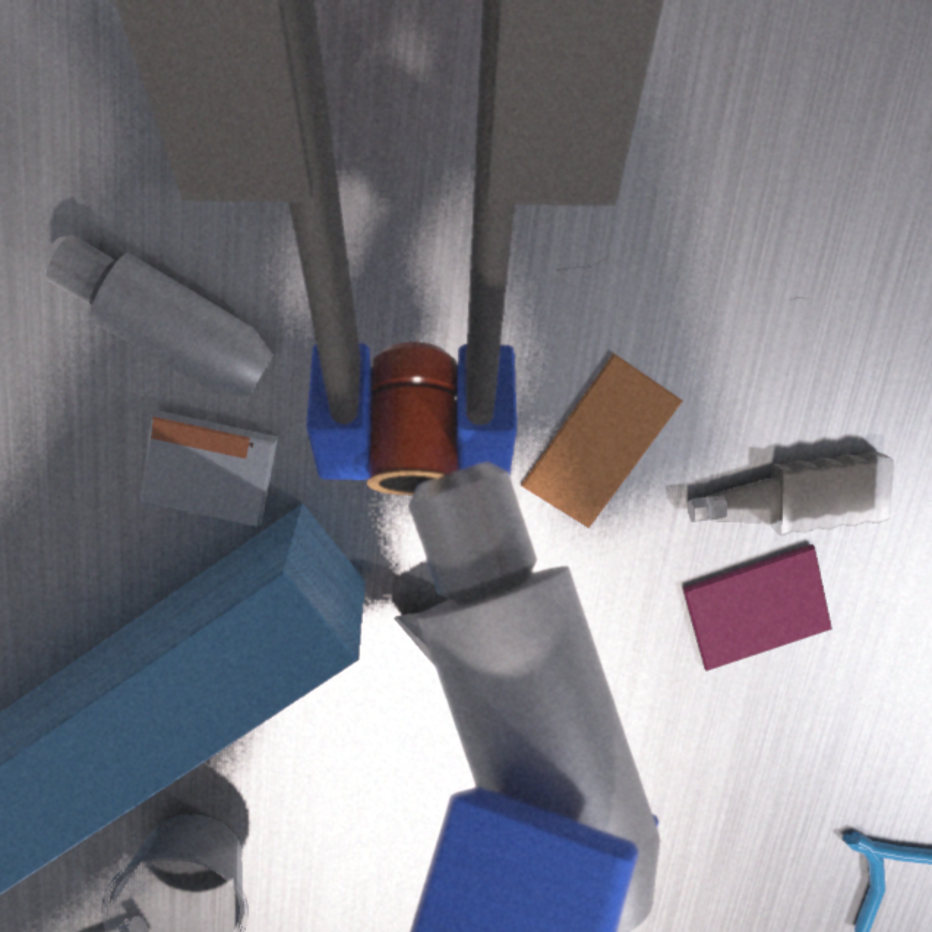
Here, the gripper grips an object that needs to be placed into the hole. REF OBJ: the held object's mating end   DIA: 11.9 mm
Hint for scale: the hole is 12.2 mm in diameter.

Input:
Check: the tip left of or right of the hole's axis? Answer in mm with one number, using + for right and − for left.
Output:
5.4
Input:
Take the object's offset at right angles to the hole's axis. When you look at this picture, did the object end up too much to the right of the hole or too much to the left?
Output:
right
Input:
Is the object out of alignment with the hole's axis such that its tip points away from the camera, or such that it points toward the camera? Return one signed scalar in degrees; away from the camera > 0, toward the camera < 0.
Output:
-13
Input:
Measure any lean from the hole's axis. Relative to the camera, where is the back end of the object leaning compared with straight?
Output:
Away from the camera
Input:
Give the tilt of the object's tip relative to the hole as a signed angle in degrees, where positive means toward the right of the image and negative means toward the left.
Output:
-19°
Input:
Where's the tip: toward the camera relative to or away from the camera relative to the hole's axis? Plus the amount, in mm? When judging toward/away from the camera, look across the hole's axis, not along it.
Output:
Toward, 54.2 mm
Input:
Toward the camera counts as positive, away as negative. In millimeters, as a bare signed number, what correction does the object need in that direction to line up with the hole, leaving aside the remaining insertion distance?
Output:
-54.2
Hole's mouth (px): [413, 484]
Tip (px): [453, 473]
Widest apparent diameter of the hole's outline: 69 px
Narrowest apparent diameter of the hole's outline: 18 px
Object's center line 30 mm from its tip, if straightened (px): [452, 748]
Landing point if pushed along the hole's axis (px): [453, 362]
